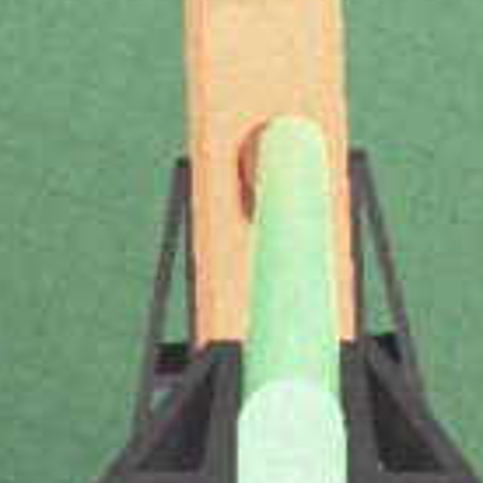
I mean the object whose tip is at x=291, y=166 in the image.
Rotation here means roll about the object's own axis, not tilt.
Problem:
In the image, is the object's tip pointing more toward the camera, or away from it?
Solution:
Away
